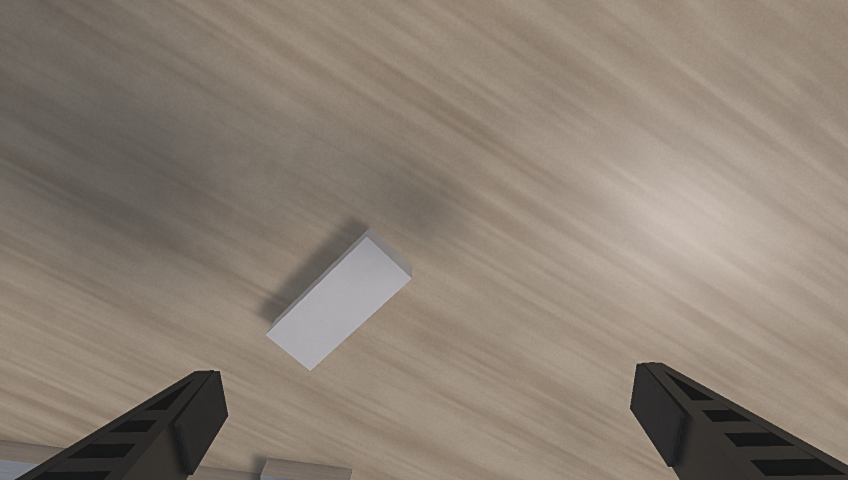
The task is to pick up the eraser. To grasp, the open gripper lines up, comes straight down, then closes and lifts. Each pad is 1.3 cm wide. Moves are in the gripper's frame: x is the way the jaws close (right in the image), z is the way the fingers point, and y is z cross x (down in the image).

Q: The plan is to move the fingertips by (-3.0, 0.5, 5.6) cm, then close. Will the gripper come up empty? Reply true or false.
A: false

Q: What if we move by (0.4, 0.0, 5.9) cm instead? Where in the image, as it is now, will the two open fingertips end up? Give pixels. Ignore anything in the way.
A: (305, 287) and (569, 282)
